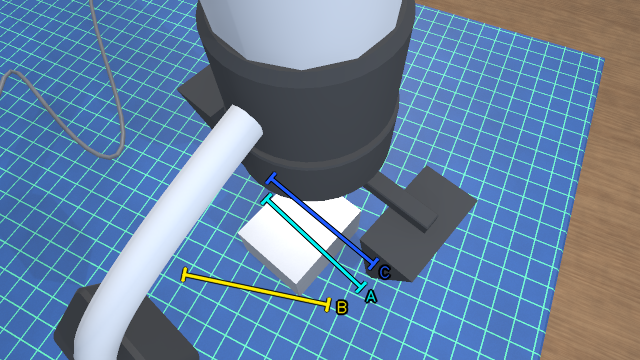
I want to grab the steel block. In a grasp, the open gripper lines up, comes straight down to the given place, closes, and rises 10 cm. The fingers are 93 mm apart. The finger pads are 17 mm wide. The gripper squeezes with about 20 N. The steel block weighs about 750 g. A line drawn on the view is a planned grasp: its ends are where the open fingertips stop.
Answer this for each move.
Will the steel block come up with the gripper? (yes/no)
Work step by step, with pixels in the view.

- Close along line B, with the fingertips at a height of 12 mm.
Open fingertips: [184, 274] and [327, 304]
Way in: clear.
The fingers overlap it by 20 mm from their tips.
They meet a corner or a slope.
That's too steep for friction to hold.
Answer: no
